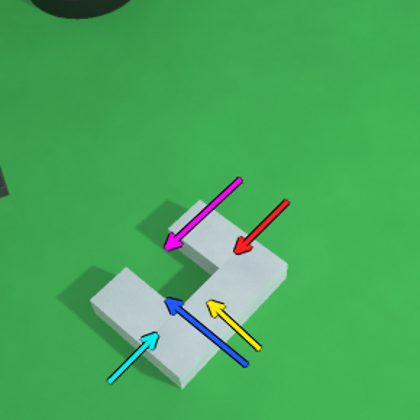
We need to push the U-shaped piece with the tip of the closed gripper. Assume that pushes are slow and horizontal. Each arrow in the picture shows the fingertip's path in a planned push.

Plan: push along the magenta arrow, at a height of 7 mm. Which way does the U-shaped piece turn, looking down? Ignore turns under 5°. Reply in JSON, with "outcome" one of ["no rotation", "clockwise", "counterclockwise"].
{"outcome": "counterclockwise"}
